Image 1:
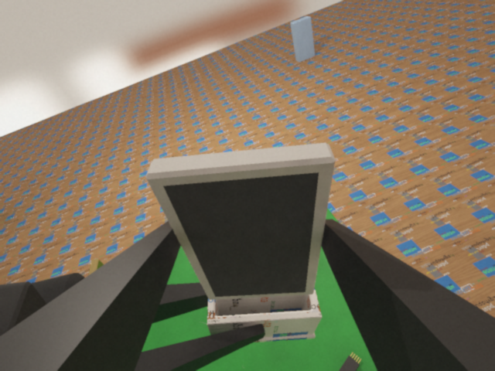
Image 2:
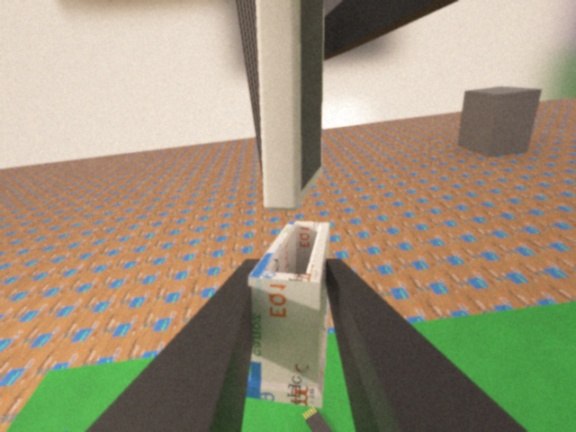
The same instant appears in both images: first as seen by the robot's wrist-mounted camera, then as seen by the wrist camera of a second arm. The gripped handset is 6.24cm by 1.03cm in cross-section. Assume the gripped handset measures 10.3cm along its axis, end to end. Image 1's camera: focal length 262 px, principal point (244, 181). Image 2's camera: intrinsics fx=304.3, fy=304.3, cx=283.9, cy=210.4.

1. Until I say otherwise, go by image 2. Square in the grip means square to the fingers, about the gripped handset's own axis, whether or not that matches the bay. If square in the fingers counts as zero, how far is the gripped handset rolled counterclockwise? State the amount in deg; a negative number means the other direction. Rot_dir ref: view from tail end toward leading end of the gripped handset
0
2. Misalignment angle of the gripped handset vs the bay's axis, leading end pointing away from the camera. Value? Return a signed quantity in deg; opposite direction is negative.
5
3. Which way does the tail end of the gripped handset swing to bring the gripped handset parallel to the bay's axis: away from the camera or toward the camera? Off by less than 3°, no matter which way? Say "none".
Away
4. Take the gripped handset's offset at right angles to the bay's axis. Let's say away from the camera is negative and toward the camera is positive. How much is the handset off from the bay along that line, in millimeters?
+2.6 mm
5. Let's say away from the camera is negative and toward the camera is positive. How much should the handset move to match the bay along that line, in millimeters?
-2.6 mm
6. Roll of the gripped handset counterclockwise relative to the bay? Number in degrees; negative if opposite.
-3
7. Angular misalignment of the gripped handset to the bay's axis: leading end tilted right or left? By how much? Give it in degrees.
Right, 1°
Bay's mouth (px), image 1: (263, 303)
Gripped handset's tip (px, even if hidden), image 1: (260, 289)
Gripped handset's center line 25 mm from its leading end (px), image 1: (256, 269)
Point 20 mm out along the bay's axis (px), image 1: (264, 290)
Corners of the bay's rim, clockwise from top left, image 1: (215, 297), (308, 291), (312, 309), (214, 315)
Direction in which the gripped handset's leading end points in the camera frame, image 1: [0.11, 0.71, 0.69]
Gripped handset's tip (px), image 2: (299, 188)
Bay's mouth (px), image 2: (300, 241)
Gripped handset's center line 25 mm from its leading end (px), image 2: (299, 120)
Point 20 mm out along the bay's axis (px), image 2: (300, 192)
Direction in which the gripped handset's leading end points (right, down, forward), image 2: [0.02, 0.96, 0.28]
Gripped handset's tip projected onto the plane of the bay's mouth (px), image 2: (299, 243)
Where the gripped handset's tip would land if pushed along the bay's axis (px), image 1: (259, 303)
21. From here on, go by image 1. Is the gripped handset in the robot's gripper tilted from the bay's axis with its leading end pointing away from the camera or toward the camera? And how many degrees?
Away, 1°
